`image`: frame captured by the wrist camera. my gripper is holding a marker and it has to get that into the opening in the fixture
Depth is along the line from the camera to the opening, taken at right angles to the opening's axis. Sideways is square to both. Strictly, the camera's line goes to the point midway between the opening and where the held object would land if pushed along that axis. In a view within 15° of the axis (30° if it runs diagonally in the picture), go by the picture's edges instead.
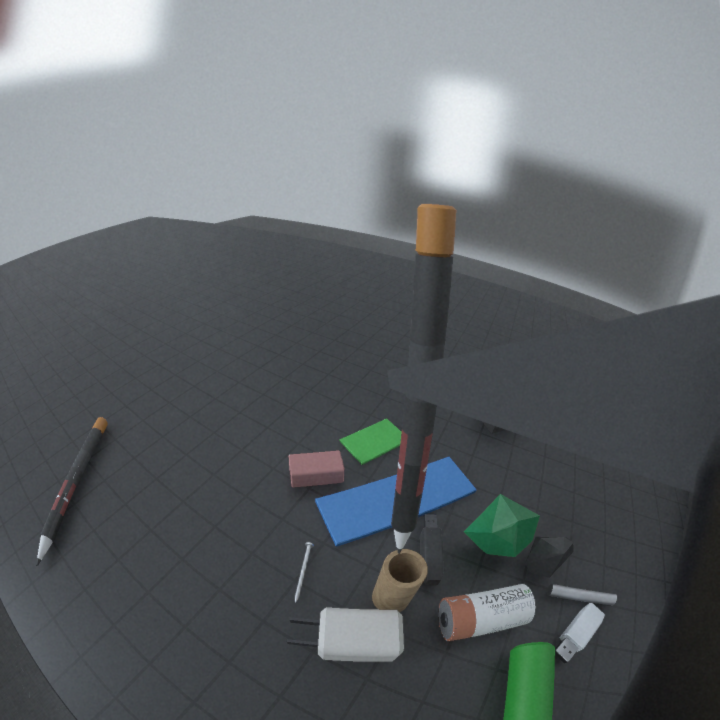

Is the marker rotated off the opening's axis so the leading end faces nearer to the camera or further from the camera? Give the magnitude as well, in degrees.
7 deg nearer
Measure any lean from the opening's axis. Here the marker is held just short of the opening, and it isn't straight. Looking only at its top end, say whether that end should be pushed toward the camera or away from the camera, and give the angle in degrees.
Toward the camera, 7°
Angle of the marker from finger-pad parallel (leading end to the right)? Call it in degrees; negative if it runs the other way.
0
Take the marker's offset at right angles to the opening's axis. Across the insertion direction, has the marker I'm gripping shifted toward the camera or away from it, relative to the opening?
It has shifted away from the camera.
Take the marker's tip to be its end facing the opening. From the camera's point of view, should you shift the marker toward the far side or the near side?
The near side
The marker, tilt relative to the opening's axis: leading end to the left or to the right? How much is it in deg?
7 deg right
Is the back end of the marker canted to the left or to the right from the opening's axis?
left
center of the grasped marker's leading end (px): (398, 552)
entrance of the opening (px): (405, 567)
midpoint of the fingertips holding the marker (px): (421, 372)
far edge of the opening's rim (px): (411, 554)
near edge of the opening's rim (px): (399, 581)
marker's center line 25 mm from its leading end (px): (404, 519)
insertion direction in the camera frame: [-0.09, 0.84, 0.53]
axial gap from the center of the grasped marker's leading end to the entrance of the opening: 8.2 mm
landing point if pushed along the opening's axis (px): (396, 560)
